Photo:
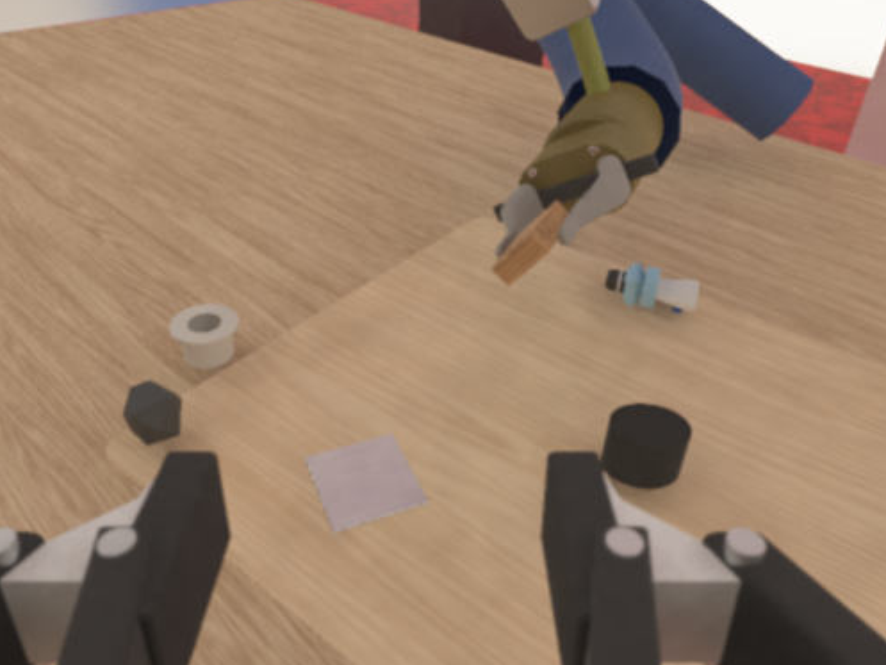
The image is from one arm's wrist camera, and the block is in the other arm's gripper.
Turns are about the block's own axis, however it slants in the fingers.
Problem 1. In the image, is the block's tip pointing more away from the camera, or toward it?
toward

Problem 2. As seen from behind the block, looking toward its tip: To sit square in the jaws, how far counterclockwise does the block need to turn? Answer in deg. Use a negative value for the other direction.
23
